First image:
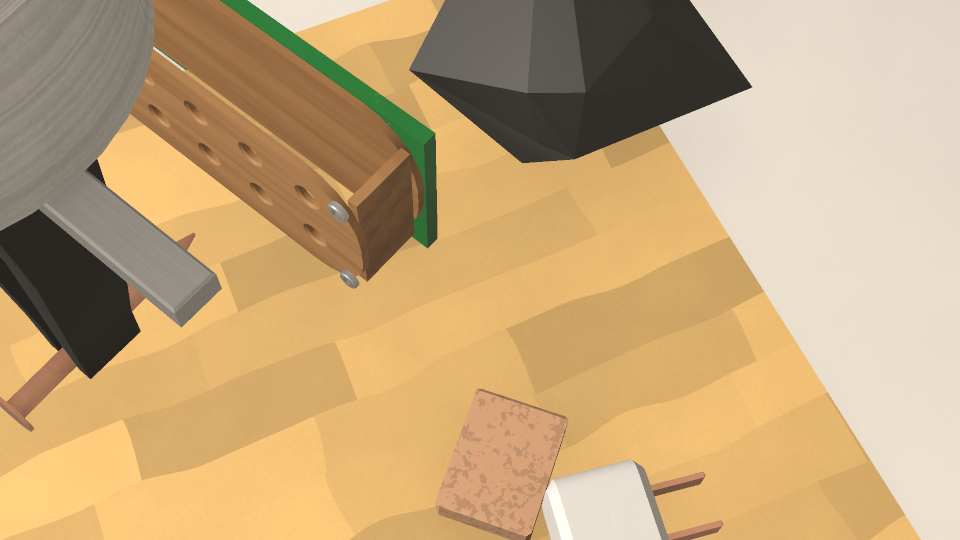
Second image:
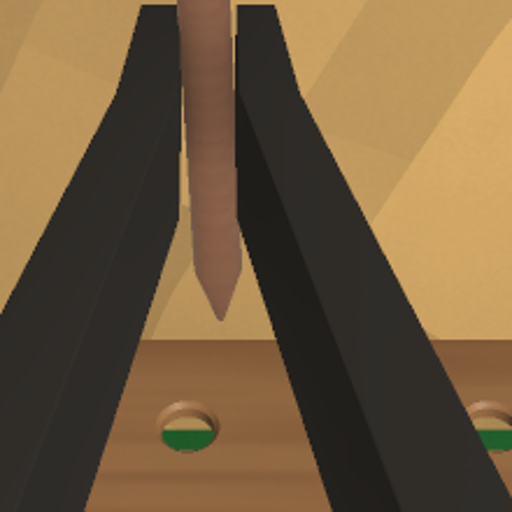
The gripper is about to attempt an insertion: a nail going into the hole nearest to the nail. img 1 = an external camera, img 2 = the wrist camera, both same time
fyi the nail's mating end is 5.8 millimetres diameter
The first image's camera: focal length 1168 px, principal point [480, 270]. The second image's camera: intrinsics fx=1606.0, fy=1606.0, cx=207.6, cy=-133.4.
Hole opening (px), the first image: [261, 194]
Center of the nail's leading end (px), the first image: [194, 233]
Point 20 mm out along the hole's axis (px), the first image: [208, 243]
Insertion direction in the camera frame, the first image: [0.63, -0.68, 0.36]
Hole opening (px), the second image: [187, 426]
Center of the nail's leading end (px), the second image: [220, 318]
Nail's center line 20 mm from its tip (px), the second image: [214, 196]
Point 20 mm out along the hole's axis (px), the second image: [186, 313]
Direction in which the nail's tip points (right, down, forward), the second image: [0.04, 0.86, 0.51]
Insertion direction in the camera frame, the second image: [0.00, 0.87, 0.49]
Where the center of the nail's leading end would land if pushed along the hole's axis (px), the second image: [220, 435]
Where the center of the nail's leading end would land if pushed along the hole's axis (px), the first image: [249, 182]
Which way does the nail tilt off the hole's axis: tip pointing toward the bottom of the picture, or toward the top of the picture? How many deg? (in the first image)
Up, 2°
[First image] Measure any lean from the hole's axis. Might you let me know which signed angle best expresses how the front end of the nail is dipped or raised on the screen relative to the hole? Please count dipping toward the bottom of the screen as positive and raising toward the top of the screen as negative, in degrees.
-2°
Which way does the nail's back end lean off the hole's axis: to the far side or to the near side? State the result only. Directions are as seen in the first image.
Near side
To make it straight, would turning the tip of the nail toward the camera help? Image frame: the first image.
Yes
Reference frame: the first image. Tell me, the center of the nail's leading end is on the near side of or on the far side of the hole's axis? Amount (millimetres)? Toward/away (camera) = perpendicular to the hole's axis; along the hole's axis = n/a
Far side, 0.7 mm
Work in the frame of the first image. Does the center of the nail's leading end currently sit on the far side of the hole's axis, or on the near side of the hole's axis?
Far side
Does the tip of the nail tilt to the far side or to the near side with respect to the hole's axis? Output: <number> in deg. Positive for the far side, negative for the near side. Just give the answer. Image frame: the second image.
1
